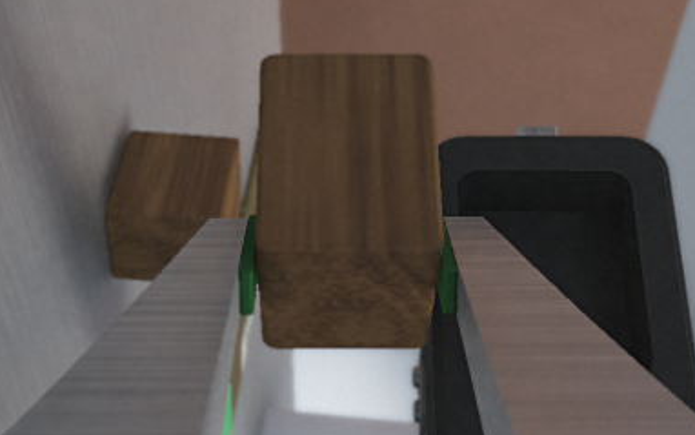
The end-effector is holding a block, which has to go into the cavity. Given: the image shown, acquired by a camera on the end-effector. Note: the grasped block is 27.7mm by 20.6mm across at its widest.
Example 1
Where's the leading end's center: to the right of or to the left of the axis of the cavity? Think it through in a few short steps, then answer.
Leading end at (343, 254), cavity at (551, 270)
Gap along the axis ≈ 0.9 mm
Pushed straight in, it lands at (343, 257)
Its miss has a component of 207.4 px to the left
Scale that way ≈ 7.83 px/mm
Offset = 207.4 / 7.83 = 26.5 mm
=> left
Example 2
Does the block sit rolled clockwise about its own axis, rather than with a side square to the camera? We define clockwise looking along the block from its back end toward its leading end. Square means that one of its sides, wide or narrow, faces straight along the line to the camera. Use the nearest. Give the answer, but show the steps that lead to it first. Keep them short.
Across its leading end, its midline runs from (268, 254) to (419, 254)
Square to the camera, that would run from (268, 251) to (419, 258)
So it's rolled about 3° anticlockwise
=> no
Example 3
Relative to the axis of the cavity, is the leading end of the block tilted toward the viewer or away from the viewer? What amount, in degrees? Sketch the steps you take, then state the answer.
If it were straight, the block would be seen about 28° from end-on
It's seen about 31° from end-on
Its back end leans 31 - 28 = 3° away from the viewer, so its leading end points toward the viewer
=> 3 deg toward
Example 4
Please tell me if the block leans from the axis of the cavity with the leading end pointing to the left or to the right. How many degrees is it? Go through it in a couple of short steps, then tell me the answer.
Leading end at (343, 254)
20 mm back along its center line: (346, 167)
If it were straight, that would be at (344, 173)
The difference has a component of 1.4 px to the right
At about 8.56 px/mm, that's 1.4 / 8.56 = 0.2 mm
Its back end leans asin(0.2 / 20) = 1° that way, so its leading end points to the left
=> 1 deg left
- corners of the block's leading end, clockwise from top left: (269, 169), (414, 169), (423, 347), (266, 346)
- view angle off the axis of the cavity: 29 deg
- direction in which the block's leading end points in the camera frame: [0.02, 0.55, 0.83]
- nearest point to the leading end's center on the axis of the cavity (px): (552, 267)
